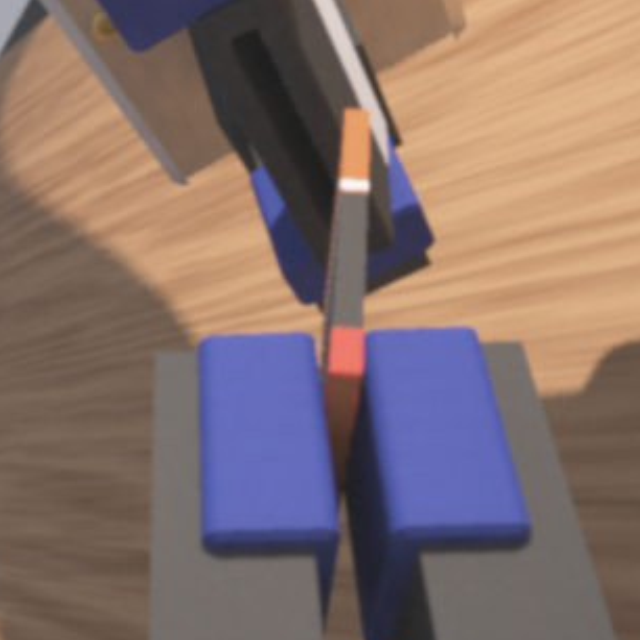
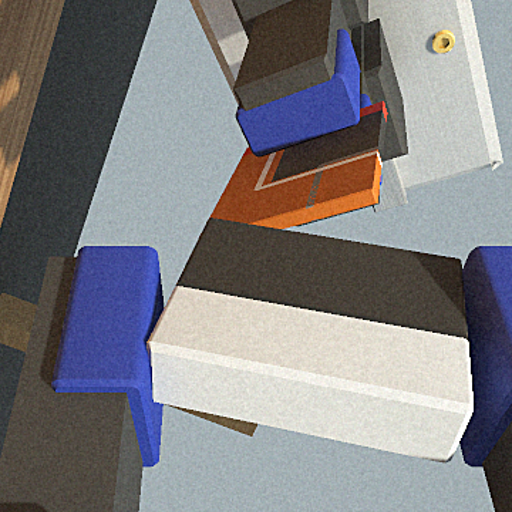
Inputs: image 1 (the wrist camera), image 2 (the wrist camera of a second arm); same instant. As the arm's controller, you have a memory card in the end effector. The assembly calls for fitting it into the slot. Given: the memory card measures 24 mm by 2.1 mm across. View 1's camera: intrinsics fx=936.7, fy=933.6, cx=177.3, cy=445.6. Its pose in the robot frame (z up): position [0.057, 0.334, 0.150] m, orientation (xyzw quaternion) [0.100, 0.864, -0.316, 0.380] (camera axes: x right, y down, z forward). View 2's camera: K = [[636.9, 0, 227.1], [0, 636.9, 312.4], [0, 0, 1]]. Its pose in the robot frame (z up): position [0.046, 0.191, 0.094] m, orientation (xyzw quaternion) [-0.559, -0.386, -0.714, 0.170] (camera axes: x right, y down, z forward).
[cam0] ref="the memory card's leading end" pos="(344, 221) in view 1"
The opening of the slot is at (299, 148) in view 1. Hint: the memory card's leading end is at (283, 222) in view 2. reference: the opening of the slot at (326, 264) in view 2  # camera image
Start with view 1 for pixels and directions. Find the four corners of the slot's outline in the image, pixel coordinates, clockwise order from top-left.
(228, 43), (256, 29), (360, 237), (335, 246)
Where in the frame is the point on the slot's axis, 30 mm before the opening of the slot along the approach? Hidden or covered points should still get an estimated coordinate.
(290, 367)
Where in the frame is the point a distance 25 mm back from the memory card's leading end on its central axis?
(333, 414)
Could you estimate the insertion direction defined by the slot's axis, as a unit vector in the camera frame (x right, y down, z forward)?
[0.11, -0.76, 0.64]
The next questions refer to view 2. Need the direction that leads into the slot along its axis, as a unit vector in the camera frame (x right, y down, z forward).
[-0.23, 0.62, -0.75]
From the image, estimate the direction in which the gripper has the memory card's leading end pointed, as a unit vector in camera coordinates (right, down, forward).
[-0.23, 0.59, -0.78]
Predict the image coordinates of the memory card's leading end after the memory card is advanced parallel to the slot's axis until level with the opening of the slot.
(276, 242)
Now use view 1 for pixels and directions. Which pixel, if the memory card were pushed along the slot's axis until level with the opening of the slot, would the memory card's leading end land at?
(343, 192)
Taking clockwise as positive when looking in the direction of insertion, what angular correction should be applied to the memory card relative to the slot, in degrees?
-27.5°
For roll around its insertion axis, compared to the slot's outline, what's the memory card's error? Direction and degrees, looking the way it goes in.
Clockwise 27.5°
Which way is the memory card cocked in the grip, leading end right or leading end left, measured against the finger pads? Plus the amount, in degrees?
Right, 8.3 degrees
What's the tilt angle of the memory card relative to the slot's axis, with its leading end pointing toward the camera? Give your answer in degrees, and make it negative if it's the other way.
+0.7
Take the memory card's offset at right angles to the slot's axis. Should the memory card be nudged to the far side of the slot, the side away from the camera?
No
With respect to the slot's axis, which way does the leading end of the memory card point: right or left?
Right
